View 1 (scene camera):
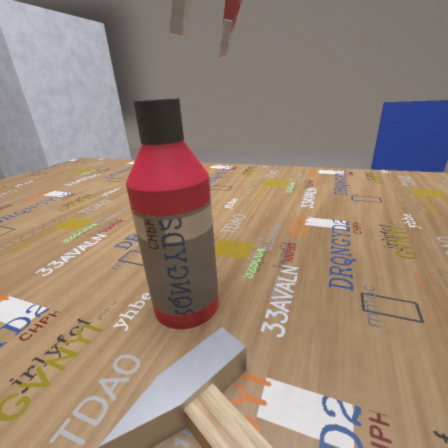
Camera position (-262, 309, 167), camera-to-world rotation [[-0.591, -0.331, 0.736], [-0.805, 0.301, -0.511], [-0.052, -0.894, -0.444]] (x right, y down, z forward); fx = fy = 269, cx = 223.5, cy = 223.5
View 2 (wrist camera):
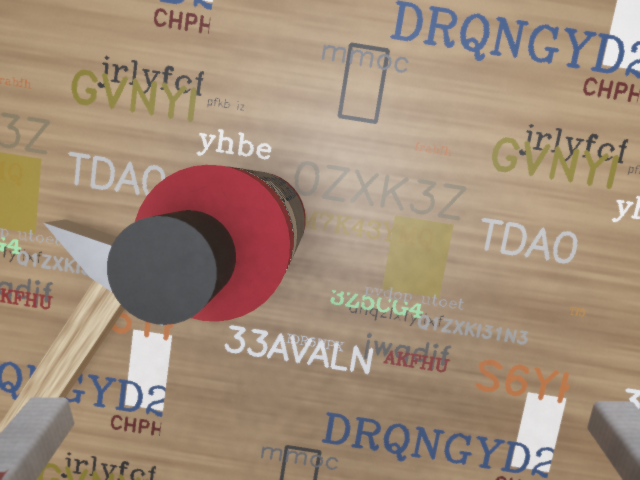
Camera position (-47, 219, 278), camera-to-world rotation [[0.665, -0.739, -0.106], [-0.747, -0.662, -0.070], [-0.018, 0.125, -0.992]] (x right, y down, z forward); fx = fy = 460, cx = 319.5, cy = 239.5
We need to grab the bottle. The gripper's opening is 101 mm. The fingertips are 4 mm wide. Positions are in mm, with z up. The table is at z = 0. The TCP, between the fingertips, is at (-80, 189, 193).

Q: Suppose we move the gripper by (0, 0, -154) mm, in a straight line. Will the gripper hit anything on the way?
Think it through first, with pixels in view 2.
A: Path of the gripper's tip: (328, 412) to (328, 267)
Height above the table: 193 mm to 39 mm
After 69 mm, a finger hits the bottle at (178, 305).
Answer: Yes

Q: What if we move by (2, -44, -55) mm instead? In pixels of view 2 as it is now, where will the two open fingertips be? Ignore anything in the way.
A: (277, 407) and (594, 410)

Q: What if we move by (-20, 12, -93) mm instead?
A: (146, 312) and (399, 313)

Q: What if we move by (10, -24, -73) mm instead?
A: (256, 333) and (542, 334)

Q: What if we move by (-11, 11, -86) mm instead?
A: (155, 302) and (419, 303)
